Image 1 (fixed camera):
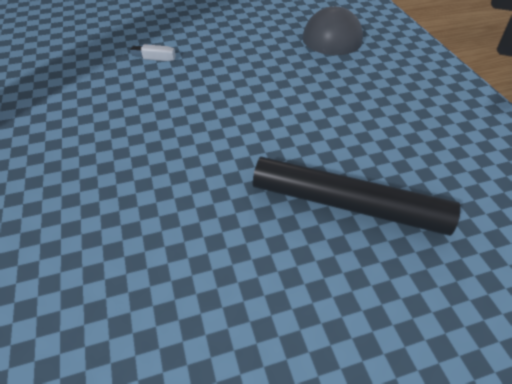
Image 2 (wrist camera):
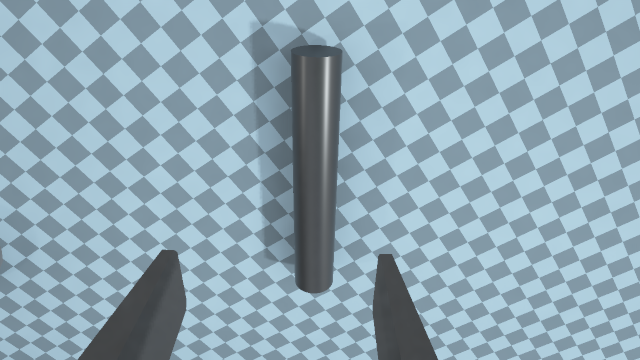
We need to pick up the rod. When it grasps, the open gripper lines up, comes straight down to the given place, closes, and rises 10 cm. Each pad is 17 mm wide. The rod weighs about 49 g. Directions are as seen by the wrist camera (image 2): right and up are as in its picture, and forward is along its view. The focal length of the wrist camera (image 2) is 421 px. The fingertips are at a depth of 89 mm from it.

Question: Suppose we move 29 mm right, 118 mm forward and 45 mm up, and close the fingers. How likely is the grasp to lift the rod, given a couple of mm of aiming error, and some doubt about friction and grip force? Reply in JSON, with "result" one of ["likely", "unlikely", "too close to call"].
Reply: {"result": "unlikely"}

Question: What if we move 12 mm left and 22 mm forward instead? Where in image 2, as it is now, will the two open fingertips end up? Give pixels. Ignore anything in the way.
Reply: (163, 258) and (318, 260)
